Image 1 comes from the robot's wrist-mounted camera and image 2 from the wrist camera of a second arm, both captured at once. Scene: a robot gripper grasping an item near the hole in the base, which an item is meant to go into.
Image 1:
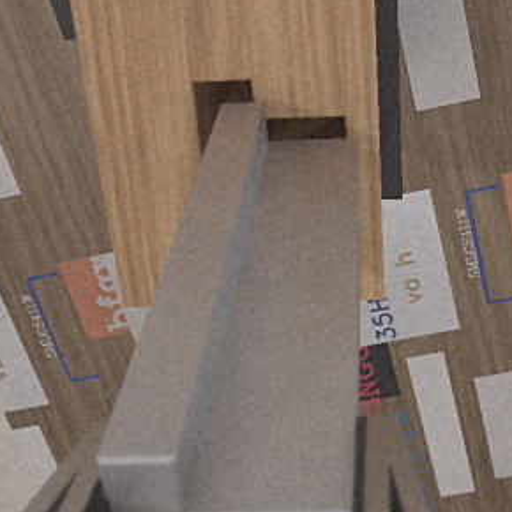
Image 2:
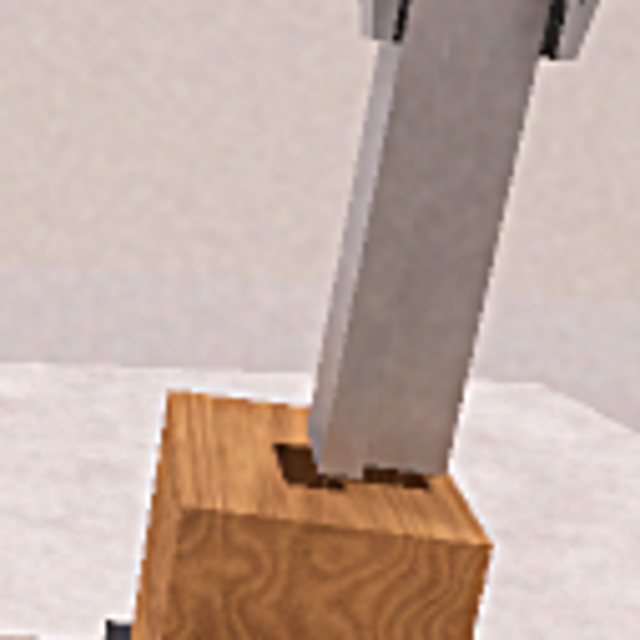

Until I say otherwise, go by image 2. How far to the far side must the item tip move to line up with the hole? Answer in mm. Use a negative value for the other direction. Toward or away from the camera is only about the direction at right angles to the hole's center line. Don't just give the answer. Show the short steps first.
Image 2: tip at (376, 461), hole at (351, 470)
Image 1: tip at (294, 161), hole at (273, 149)
Let g be the gap along the axis, d the offset away from image 2's camera, and s the offset to the right in image 2
s ≈ 4.0 mm
In image 2 it looks 2.4 mm out along the axis: 0.96 g + 0.28 d = 2.4
In image 1 it looks 1.2 mm out along the axis: 0.4 g - 0.91 d - 0.09 s = 1.2
Solving: g = 2.7 mm, d = -0.5 mm
So: 0.5
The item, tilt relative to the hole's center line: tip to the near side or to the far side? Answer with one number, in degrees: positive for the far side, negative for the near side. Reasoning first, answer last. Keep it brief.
If it were straight, the item would be seen about 74° from end-on
It's seen about 72° from end-on
Its rear end leans 74 - 72 = 2° to the near side, so its tip points to the far side
So: 2
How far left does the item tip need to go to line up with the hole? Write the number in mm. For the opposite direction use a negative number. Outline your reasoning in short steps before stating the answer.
Tip at (376, 461), hole at (351, 470)
Gap along the axis ≈ 2.6 mm
Pushed straight in, it lands at (373, 475)
Its miss has a component of 22.8 px right
Scale that way ≈ 5.66 px/mm
Offset = 22.8 / 5.66 = 4.0 mm
So: 4.0
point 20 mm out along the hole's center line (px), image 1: (262, 198)
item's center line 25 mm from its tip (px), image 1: (283, 233)
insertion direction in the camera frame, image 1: [0.01, -0.42, 0.91]
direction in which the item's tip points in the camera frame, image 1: [0.01, -0.46, 0.89]
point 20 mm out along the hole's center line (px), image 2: (372, 364)
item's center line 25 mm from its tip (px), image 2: (404, 328)
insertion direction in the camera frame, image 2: [-0.11, 0.94, 0.33]
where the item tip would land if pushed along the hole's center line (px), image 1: (295, 155)
